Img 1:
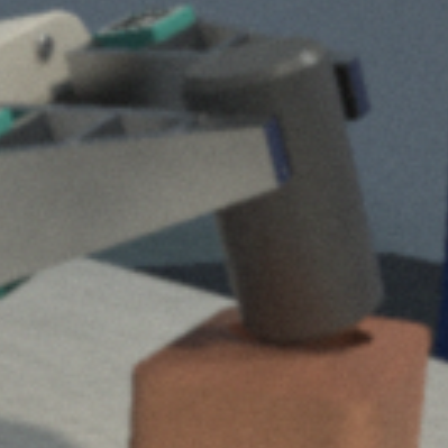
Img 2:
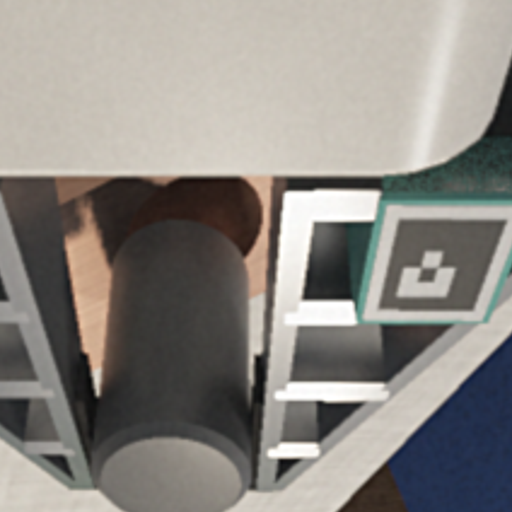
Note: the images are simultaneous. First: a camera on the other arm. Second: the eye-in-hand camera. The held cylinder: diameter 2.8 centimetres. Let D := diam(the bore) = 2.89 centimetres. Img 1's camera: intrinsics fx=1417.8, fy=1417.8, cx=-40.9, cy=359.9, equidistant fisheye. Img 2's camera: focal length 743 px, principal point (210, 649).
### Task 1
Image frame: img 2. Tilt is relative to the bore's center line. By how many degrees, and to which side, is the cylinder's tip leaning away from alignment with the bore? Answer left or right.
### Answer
15 degrees, right
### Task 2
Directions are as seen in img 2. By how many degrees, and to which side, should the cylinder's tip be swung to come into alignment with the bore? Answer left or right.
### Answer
15 degrees, left
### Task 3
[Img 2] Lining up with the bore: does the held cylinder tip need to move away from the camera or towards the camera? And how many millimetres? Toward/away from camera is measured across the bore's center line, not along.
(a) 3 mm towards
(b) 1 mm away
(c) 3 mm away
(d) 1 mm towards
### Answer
a
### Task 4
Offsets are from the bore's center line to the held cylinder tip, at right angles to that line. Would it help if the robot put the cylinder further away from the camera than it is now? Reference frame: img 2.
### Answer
No
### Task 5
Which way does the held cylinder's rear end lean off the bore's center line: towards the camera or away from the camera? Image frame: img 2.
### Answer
Towards
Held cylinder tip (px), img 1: (314, 315)
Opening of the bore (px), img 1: (301, 332)
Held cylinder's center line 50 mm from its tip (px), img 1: (253, 66)
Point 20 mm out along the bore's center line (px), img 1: (307, 231)
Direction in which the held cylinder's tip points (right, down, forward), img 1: [0.30, 0.89, 0.35]
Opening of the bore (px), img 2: (194, 236)
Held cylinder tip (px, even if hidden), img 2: (180, 278)
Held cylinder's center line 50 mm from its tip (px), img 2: (171, 477)
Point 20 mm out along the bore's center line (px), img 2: (225, 316)
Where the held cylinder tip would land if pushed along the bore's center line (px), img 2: (174, 260)
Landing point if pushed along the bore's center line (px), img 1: (312, 339)
